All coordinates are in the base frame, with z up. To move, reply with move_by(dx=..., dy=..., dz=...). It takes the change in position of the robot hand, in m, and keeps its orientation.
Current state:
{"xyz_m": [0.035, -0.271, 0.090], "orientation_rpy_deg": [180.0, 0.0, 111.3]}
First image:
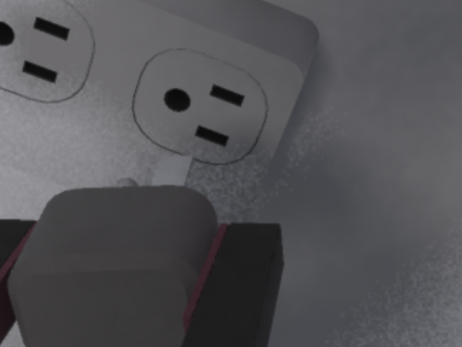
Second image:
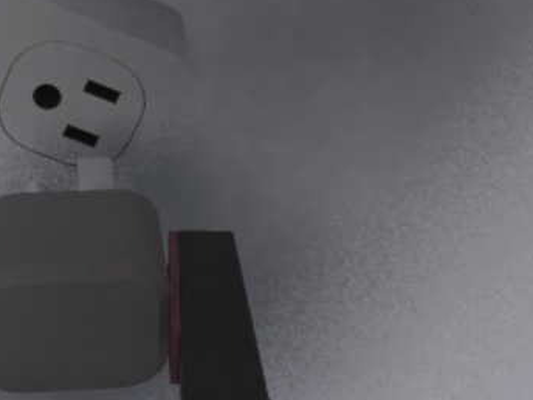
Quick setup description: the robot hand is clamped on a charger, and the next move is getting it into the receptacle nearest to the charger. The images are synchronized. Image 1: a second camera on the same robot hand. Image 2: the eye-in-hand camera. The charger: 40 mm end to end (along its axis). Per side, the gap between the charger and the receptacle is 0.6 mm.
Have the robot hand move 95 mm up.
move_by(dx=0.000, dy=0.000, dz=0.095)
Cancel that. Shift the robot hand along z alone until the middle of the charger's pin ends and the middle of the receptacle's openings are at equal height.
move_by(dx=0.000, dy=0.000, dz=-0.042)
